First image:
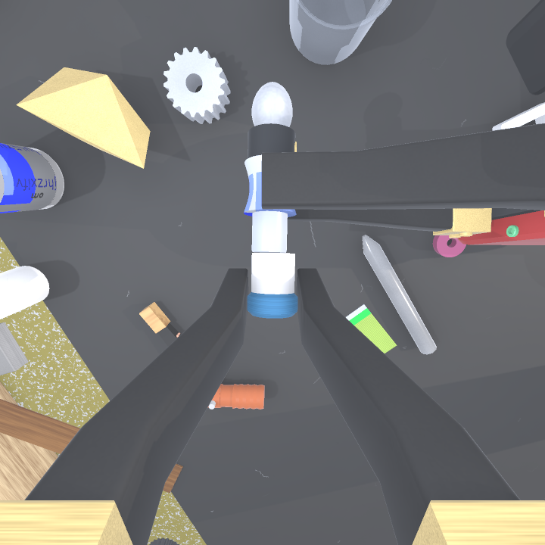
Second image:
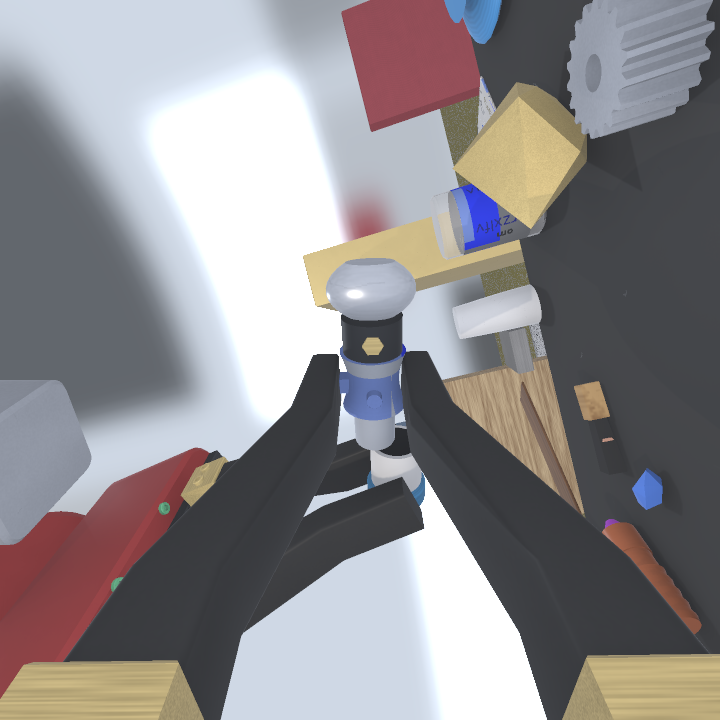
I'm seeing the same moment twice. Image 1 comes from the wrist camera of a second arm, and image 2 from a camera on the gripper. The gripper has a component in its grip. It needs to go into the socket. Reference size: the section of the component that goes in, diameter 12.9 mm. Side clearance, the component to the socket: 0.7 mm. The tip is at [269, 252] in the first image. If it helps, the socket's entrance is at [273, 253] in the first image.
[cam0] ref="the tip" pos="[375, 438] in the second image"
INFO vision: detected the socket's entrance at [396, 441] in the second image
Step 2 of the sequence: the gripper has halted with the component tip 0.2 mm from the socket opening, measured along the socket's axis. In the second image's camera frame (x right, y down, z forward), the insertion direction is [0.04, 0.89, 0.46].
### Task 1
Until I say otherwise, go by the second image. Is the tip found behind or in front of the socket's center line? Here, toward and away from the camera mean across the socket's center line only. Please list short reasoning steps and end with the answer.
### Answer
The second image: tip at [375, 438], socket at [396, 441]
The first image: tip at [269, 252], socket at [273, 253]
Let g be the gap along the axis, d the offset away from the second image's camera, and s the offset to the right in the second image
s ≈ -6.8 mm
In the second image it looks 0.9 mm out along the axis: 0.78 g + 0.63 d + 0.02 s = 0.9
In the first image it looks -1.6 mm across the axis (right is positive): -1.0 d + 0.03 s = -1.6
Solving: g = 0.2 mm, d = 1.4 mm
Answer: Behind
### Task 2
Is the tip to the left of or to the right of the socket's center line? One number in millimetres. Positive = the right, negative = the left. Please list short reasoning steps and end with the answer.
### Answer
Tip at [375, 438], socket at [396, 441]
Gap along the axis ≈ 0.2 mm
Pushed straight in, it lands at [375, 438]
Its miss has a component of 21.0 px to the left
Scale that way ≈ 3.08 px/mm
Offset = 21.0 / 3.08 = 6.8 mm
Answer: -6.8
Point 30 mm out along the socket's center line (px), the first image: [275, 175]
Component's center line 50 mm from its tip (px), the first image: [272, 114]
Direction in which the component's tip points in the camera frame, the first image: [-0.02, 1.00, 0.03]
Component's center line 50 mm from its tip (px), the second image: [370, 289]
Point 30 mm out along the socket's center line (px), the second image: [396, 358]
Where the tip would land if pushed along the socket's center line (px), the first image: [269, 252]
